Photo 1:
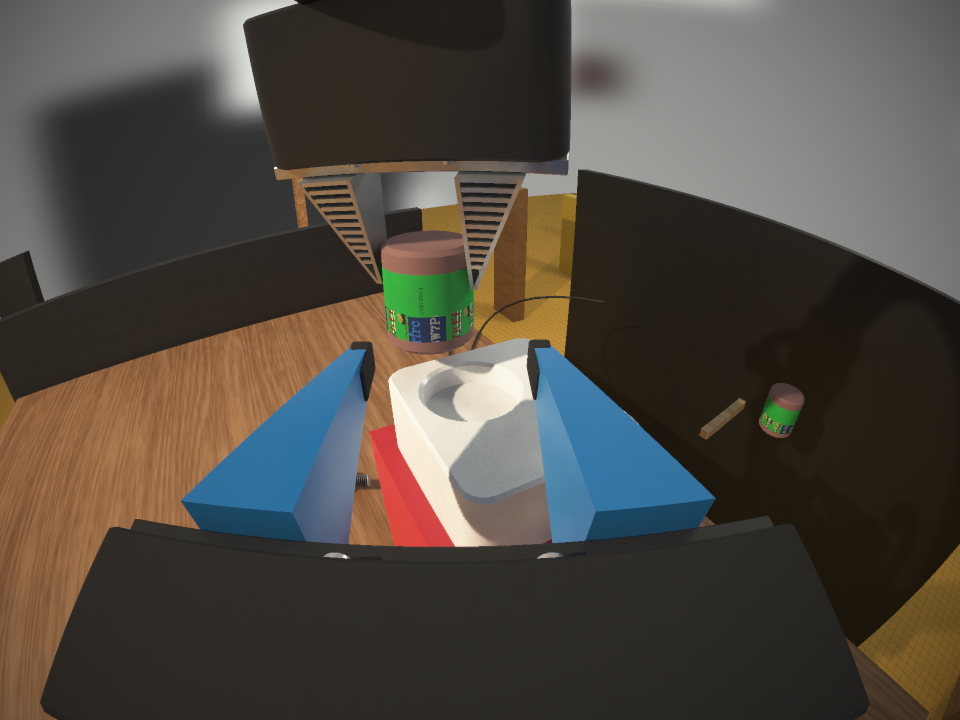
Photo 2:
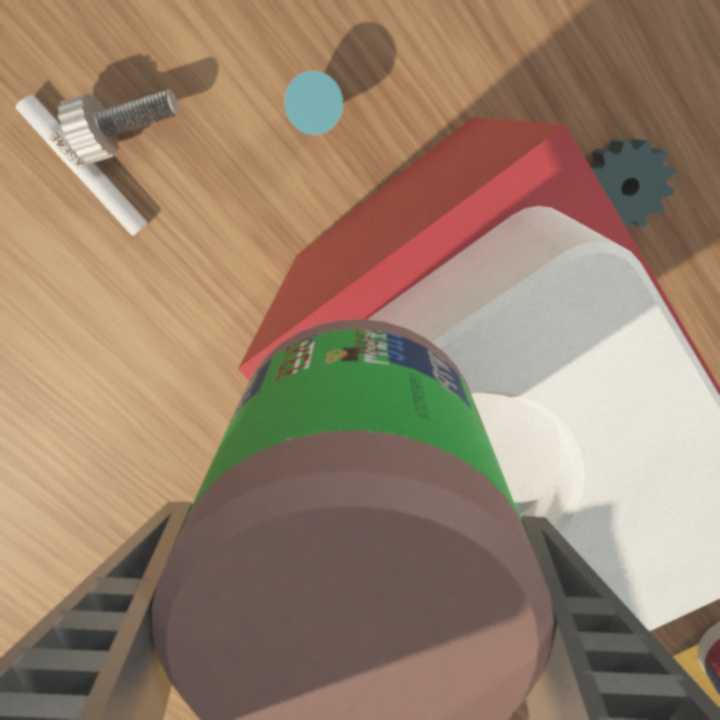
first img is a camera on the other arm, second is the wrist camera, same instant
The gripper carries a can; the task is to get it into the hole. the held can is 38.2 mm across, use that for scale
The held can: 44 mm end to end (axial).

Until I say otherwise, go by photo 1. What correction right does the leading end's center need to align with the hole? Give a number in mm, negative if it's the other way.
16.2

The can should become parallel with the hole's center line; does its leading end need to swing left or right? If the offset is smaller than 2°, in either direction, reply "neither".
neither

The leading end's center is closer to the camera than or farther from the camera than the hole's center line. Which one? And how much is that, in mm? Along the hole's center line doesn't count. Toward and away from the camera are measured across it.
26.0 mm farther

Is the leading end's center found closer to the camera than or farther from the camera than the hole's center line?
farther

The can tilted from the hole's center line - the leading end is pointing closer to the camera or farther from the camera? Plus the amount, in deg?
1° closer

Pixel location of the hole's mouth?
[471, 388]

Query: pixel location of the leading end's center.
[430, 336]

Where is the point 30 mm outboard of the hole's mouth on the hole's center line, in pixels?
[469, 322]

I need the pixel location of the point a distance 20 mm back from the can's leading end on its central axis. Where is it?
[428, 294]

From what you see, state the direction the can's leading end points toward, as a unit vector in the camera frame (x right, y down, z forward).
[0.00, 0.87, 0.50]

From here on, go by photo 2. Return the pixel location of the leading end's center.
[357, 425]

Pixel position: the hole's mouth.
[472, 488]

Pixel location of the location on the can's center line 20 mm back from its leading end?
[355, 500]

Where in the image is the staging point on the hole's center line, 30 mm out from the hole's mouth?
[505, 613]

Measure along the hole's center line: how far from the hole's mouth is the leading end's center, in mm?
11.6 mm

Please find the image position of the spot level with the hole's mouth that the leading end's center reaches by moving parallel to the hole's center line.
[359, 392]

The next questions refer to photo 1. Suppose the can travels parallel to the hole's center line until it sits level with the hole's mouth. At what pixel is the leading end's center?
[432, 358]
